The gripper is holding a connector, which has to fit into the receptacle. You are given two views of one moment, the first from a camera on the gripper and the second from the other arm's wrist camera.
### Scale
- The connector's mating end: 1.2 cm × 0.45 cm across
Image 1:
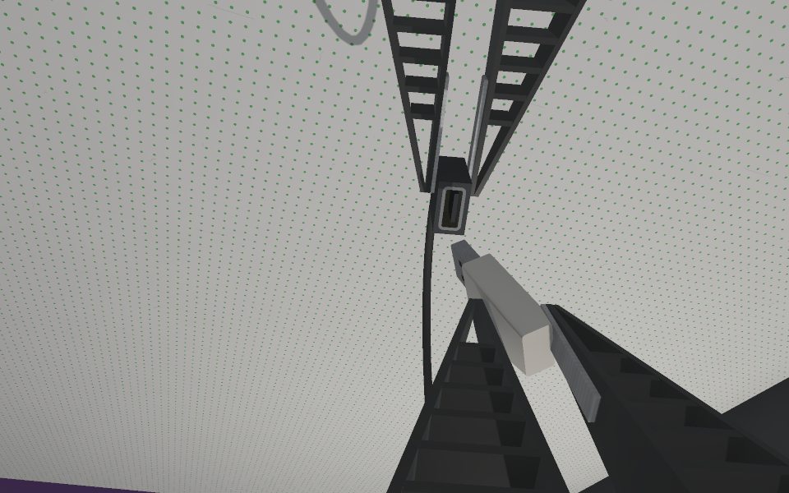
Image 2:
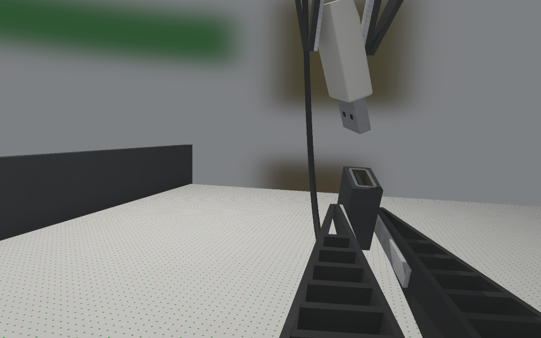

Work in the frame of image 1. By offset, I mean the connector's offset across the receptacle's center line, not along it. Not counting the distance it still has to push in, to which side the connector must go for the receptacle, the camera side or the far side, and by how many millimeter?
To the camera side, 9.1 mm.
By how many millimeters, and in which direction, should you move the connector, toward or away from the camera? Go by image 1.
9.1 mm toward the camera
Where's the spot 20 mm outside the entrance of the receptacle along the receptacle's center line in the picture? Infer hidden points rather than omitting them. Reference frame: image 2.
[372, 121]
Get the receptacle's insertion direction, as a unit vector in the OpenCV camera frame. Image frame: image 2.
[-0.06, 0.91, 0.42]
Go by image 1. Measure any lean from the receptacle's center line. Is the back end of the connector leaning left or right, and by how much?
Right, 19°
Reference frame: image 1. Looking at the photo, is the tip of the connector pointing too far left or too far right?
It's pointing too far left.
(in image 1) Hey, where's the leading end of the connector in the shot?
[460, 258]
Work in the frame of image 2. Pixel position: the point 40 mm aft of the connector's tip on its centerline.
[332, 7]
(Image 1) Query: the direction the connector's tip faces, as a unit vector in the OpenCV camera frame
[-0.32, -0.48, 0.81]
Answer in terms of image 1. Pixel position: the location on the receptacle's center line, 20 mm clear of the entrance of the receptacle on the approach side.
[457, 239]
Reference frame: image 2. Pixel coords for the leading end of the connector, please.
[356, 128]
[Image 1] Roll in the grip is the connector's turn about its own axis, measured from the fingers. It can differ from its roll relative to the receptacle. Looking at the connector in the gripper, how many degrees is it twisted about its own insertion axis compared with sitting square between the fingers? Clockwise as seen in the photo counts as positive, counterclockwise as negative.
-18°
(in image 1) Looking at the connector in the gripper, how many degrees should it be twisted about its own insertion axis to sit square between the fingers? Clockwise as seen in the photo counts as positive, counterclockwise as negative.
18°
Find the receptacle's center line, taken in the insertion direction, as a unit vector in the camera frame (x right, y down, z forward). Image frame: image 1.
[0.02, -0.48, 0.88]
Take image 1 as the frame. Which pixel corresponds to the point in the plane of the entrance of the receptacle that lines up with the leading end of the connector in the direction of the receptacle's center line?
[456, 235]
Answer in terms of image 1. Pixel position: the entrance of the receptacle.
[451, 209]
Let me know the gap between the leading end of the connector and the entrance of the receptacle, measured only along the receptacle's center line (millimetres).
14.5 mm
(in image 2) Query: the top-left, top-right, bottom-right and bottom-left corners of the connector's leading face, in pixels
[343, 127], [354, 123], [371, 130], [359, 134]
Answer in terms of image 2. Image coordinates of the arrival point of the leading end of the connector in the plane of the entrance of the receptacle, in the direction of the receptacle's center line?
[350, 166]
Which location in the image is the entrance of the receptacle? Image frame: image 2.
[362, 177]
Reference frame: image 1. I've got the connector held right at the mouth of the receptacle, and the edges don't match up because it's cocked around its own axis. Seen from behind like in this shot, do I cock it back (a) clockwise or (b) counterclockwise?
a
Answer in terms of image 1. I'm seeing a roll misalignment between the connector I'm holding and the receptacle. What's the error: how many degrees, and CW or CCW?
18° CCW
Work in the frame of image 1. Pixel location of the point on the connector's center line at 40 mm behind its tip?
[535, 346]
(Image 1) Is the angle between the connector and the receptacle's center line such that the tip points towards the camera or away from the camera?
Towards
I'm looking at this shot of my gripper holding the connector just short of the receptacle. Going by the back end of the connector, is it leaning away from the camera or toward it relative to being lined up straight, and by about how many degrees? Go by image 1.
Away from the camera, 6°
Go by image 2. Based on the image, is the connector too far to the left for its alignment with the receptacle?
Yes
